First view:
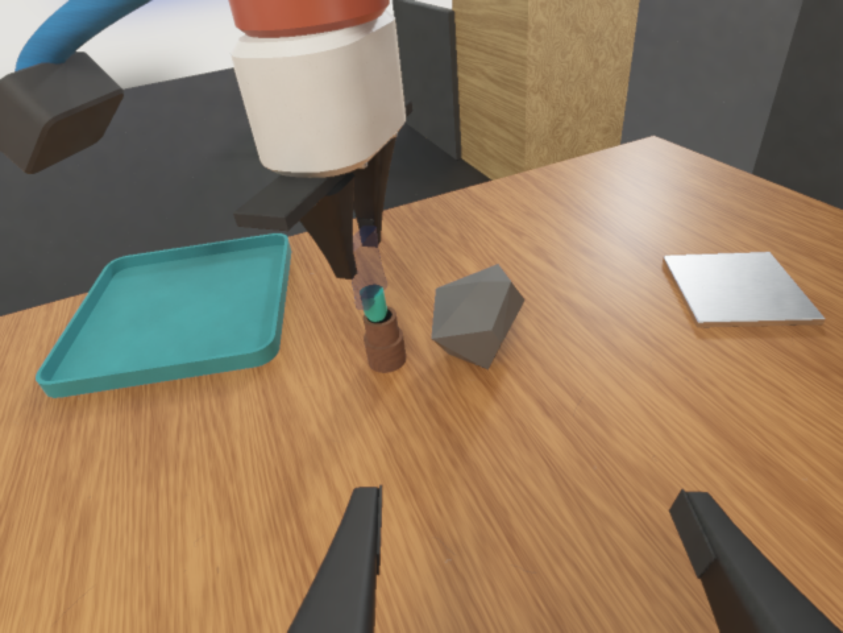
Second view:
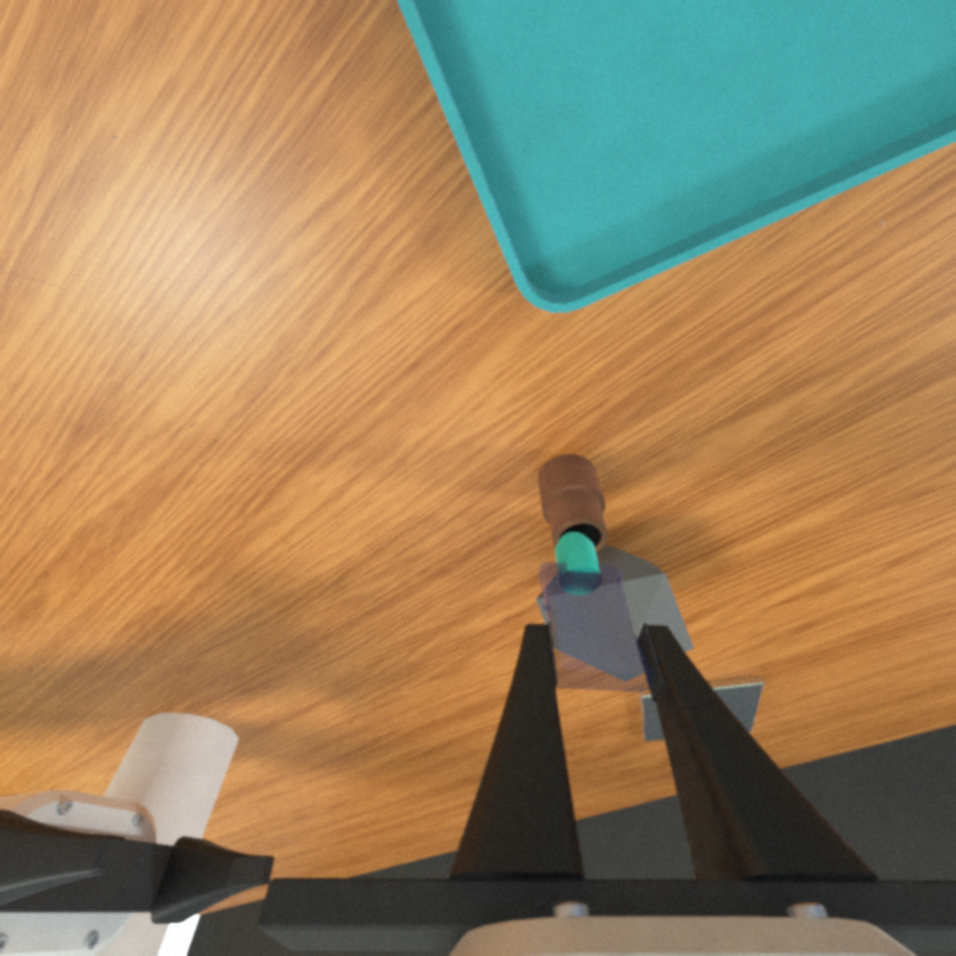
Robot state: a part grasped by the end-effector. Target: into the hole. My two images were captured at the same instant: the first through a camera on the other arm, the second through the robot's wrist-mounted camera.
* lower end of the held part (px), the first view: (377,316)
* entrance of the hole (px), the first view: (379,315)
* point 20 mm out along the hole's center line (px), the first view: (374,285)
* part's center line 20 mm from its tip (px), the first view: (369,285)
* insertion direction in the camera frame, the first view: [0.11, 0.79, 0.60]
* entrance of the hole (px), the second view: (580,538)
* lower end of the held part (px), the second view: (572,542)
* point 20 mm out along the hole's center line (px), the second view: (591,588)
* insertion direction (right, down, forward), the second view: [0.00, -0.62, 0.79]
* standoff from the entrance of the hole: 1.7 mm
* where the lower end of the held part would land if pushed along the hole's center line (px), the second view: (571,538)
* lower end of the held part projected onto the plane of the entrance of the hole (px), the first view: (377,318)
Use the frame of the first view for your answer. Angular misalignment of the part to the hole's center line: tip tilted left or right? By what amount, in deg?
2.1 degrees right
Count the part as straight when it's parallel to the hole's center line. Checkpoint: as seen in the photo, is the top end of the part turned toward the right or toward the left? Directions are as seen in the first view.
left
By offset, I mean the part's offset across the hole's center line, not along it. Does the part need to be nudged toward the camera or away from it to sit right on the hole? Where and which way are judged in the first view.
Away from it
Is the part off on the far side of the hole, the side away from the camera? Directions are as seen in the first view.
No
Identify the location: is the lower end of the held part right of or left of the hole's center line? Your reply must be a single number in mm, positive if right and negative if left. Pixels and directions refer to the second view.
-2.7
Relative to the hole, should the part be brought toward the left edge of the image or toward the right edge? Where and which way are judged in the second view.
It should be brought toward the right edge.
